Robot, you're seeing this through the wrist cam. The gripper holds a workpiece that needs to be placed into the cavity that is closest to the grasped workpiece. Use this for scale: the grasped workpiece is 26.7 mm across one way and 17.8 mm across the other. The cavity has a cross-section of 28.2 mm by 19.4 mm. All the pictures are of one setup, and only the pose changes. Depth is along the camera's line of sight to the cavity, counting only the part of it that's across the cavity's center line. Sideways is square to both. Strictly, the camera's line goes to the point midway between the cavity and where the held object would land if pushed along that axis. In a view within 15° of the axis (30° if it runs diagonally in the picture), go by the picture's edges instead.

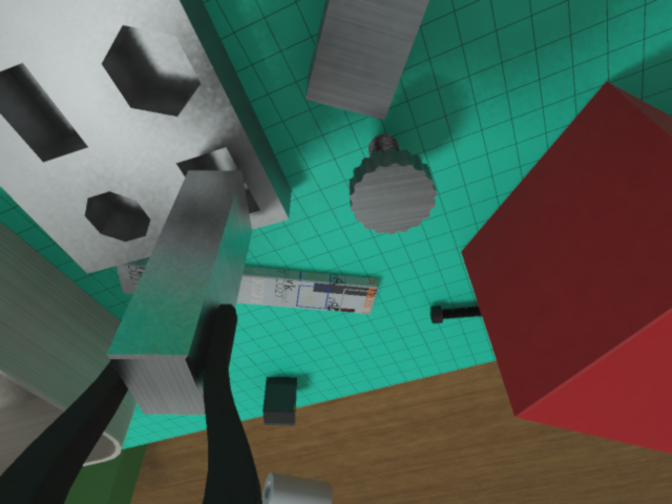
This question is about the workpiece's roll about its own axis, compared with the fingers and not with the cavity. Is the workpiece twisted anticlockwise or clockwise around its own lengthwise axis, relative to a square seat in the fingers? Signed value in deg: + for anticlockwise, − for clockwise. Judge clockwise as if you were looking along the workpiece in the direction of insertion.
0.0

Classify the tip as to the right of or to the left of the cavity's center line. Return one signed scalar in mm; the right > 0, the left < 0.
2.1
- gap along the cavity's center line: 6.5 mm

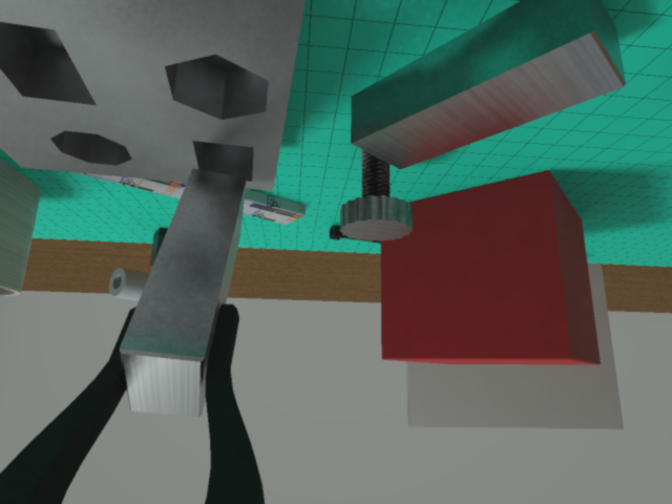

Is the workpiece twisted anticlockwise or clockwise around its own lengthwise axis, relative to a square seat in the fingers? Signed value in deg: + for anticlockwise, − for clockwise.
-12.9

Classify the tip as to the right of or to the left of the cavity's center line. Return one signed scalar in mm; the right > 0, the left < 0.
-1.0
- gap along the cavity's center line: 13.5 mm

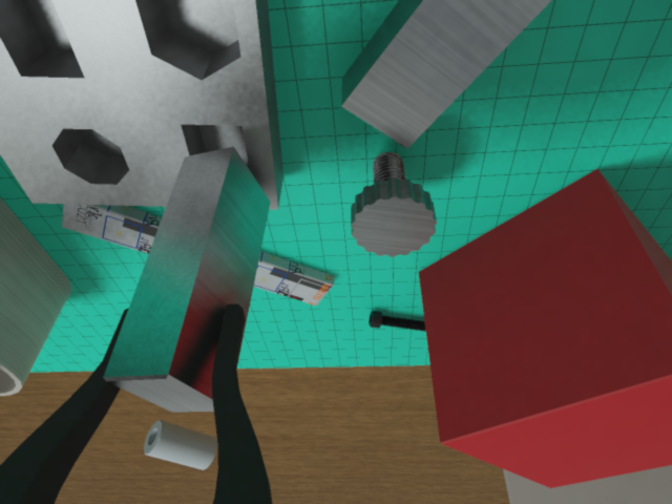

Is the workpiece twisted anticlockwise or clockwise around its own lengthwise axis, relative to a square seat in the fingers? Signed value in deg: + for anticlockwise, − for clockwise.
18.2

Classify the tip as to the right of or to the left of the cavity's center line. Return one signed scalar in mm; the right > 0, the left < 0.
5.0
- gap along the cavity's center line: 4.7 mm

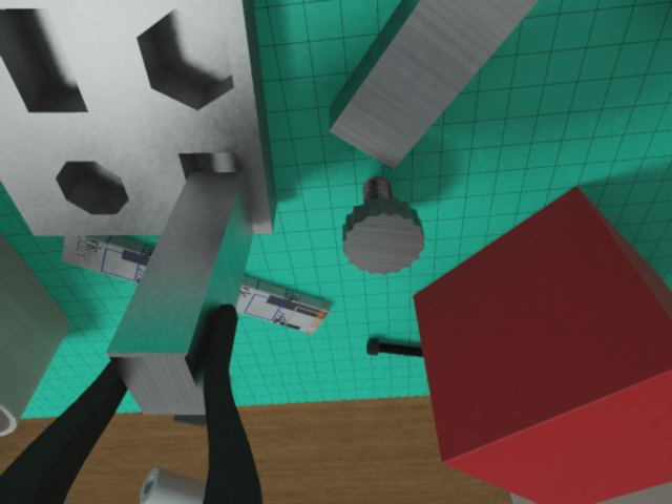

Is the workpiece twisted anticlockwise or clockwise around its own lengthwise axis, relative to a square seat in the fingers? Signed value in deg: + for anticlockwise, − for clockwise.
0.0

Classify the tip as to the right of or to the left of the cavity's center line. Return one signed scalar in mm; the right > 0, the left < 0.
4.6
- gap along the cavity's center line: 3.2 mm

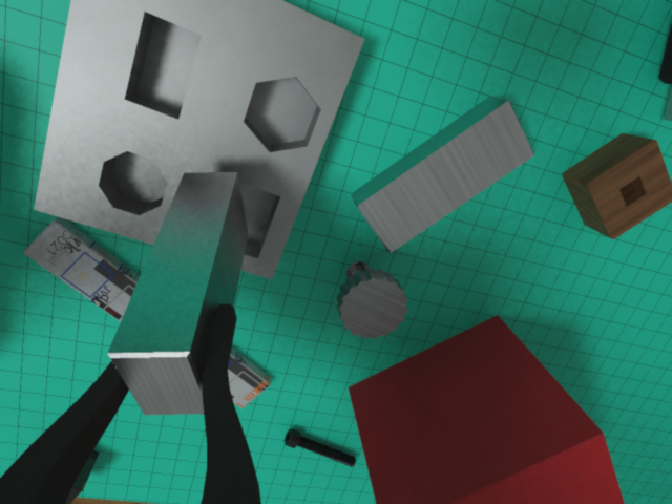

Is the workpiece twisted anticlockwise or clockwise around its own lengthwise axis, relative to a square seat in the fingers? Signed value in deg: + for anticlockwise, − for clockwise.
0.0

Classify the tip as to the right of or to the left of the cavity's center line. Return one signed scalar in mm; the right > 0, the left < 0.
-11.2
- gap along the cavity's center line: 14.7 mm

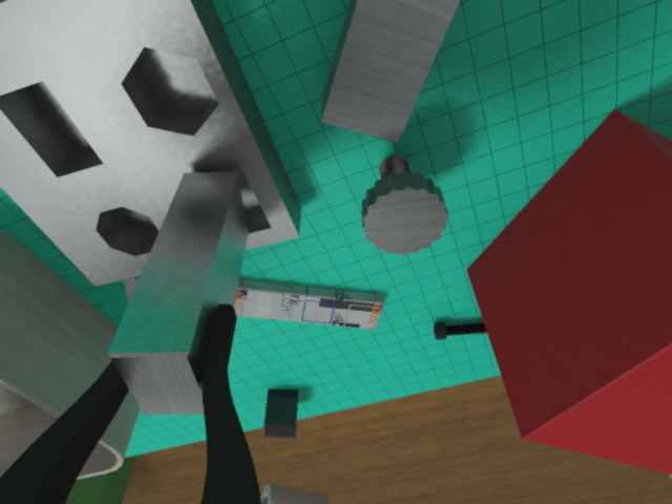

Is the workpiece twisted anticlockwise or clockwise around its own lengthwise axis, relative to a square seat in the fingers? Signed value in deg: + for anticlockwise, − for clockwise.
0.0

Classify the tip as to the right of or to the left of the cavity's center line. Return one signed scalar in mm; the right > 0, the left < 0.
-4.9
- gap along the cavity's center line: 3.1 mm

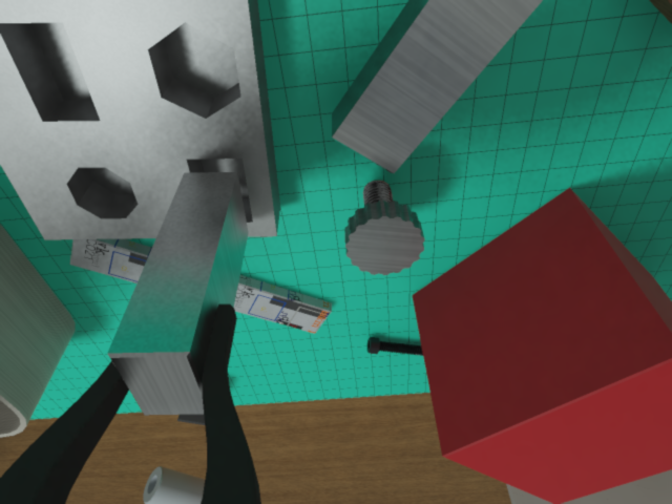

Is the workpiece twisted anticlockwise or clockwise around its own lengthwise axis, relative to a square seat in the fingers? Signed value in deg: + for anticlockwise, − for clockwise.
0.0

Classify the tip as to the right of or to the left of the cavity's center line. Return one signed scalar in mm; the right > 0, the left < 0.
0.0
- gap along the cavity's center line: 6.6 mm

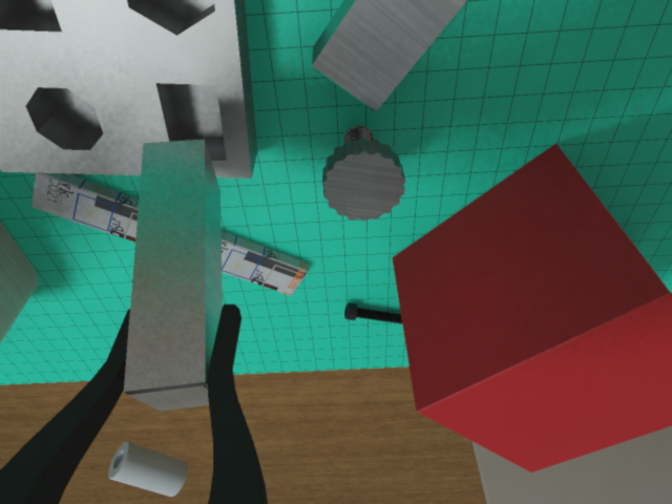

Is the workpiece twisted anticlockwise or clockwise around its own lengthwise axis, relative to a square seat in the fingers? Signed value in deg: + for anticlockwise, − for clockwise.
-3.1

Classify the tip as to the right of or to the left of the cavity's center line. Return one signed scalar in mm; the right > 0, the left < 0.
3.1
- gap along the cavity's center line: 18.3 mm
